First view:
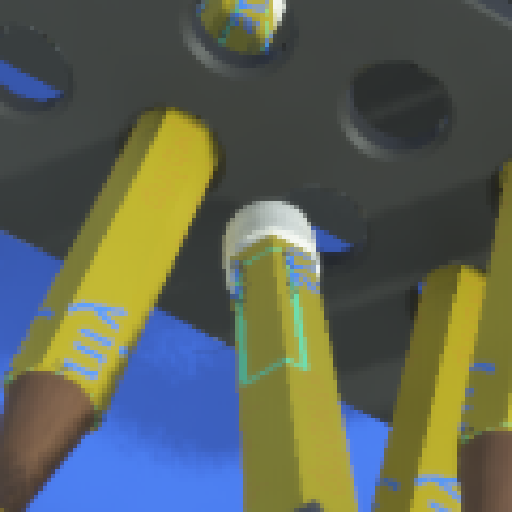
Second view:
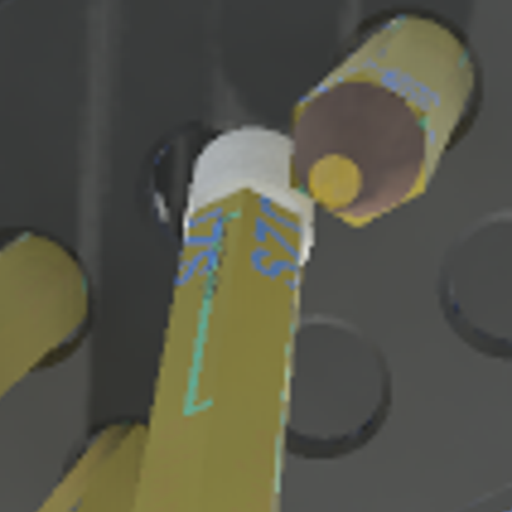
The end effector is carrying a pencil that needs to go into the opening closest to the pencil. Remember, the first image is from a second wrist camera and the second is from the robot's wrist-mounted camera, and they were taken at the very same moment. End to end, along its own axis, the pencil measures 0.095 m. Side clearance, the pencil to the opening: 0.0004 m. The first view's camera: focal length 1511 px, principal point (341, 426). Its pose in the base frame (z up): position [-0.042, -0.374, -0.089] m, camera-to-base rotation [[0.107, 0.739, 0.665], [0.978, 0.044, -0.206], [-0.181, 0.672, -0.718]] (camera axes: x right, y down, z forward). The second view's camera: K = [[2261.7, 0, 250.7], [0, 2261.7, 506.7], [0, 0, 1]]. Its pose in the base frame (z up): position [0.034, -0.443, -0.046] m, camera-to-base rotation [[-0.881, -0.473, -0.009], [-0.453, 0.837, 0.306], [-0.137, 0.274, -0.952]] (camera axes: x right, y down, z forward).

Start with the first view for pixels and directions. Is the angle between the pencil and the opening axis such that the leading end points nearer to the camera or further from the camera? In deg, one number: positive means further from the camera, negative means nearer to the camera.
18.1
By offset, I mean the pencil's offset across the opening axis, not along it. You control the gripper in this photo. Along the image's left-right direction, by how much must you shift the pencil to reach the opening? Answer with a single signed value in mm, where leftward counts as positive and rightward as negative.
-4.5 mm
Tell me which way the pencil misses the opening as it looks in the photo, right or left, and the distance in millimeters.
Left, 4.5 millimeters
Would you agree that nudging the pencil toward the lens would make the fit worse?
Yes
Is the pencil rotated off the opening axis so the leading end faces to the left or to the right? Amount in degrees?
10.2° left
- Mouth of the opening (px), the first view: (318, 232)
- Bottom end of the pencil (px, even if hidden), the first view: (268, 238)
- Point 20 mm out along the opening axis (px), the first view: (277, 357)
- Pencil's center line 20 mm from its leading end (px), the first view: (278, 324)
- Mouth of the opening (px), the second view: (209, 195)
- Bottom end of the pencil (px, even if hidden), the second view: (255, 177)
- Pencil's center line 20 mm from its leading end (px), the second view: (234, 323)
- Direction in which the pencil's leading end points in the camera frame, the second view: [0.07, -0.59, 0.80]
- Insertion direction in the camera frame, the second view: [0.14, -0.27, 0.95]
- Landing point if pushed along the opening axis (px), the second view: (264, 168)
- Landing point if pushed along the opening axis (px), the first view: (279, 209)
